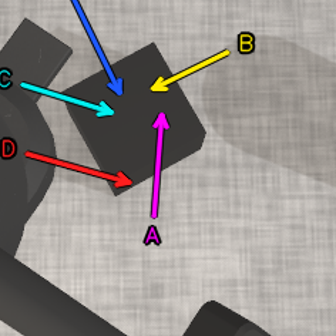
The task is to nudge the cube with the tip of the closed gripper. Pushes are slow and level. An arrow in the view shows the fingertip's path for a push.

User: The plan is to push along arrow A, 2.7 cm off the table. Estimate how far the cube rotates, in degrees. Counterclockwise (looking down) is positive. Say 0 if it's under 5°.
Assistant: 24
